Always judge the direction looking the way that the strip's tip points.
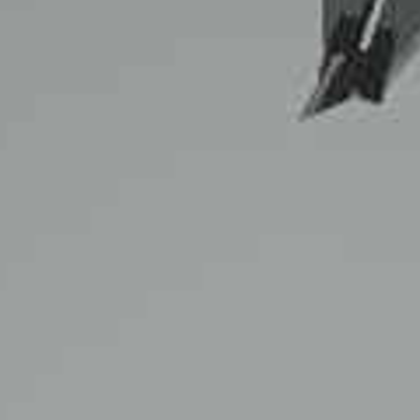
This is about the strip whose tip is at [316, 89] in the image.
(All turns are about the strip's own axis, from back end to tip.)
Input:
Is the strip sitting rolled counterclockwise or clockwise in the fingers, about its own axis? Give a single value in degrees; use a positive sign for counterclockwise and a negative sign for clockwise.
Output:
16
